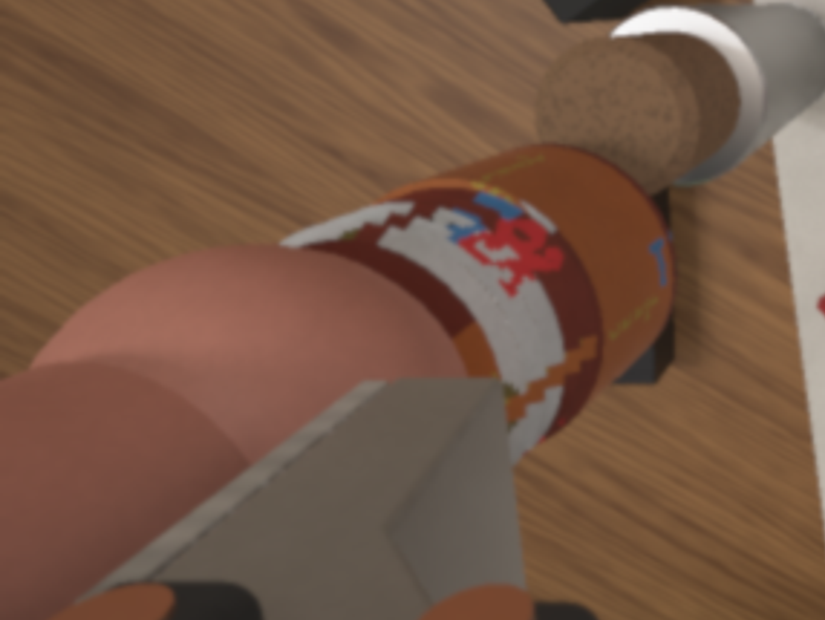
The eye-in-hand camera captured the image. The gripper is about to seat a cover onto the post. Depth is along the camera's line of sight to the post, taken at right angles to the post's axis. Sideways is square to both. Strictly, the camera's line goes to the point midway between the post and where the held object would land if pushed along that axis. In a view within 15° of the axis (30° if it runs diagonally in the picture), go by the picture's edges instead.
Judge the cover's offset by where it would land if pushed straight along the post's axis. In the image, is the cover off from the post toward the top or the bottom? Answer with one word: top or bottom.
bottom
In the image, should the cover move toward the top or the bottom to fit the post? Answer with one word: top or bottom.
top
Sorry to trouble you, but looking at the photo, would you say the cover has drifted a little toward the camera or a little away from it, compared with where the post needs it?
away
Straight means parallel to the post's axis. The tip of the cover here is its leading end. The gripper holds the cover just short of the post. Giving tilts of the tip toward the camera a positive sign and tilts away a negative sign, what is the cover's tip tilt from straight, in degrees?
+7°
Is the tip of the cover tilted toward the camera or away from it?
toward
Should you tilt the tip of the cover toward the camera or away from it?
away
